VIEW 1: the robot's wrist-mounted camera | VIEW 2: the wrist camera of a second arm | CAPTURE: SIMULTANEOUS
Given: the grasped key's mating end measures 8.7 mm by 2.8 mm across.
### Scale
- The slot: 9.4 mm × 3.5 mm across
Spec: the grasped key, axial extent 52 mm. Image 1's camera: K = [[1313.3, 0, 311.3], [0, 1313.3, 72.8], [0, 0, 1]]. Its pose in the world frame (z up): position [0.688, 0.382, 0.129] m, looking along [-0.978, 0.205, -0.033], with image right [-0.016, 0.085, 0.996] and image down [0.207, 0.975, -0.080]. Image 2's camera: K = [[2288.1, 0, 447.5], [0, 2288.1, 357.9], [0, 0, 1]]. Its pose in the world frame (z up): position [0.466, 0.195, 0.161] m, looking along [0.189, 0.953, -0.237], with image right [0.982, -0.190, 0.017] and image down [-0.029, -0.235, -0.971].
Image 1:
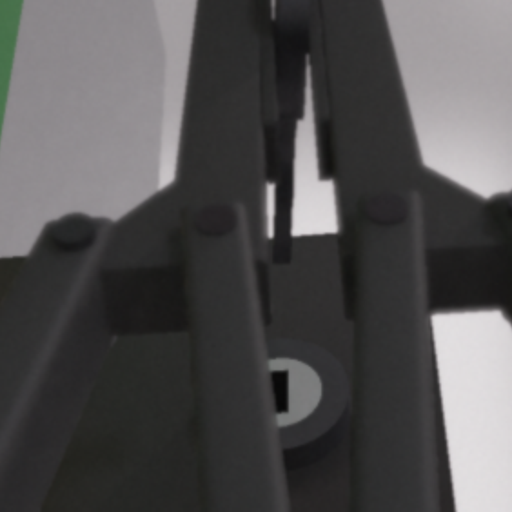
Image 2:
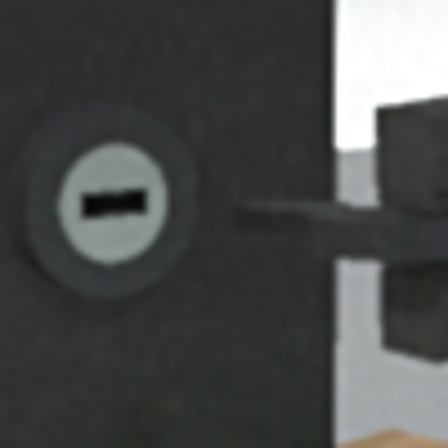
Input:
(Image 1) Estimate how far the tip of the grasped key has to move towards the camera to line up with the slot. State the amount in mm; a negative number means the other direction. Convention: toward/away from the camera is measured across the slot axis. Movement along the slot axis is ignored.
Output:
-1.7

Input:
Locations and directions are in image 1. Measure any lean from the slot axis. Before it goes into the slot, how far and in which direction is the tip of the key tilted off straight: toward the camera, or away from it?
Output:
3.8° toward the camera

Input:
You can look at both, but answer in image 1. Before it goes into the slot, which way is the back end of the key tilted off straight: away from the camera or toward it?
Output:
The back end is tilted 3.8° away from the camera.

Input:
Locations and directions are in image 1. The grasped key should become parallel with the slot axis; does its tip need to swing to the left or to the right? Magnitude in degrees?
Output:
Right, 7.7°
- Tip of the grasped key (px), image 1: [281, 258]
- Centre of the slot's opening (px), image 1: [278, 391]
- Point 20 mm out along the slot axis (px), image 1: [266, 310]
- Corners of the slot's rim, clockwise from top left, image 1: [268, 371], [288, 369], [289, 413], [268, 414]
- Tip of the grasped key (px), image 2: [255, 213]
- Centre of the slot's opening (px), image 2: [114, 203]
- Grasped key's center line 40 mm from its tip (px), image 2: [432, 227]
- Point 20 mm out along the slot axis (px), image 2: [192, 228]
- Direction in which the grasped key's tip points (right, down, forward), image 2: [-0.51, -0.09, 0.86]
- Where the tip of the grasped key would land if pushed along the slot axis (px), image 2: [123, 174]
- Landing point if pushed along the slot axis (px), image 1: [300, 396]
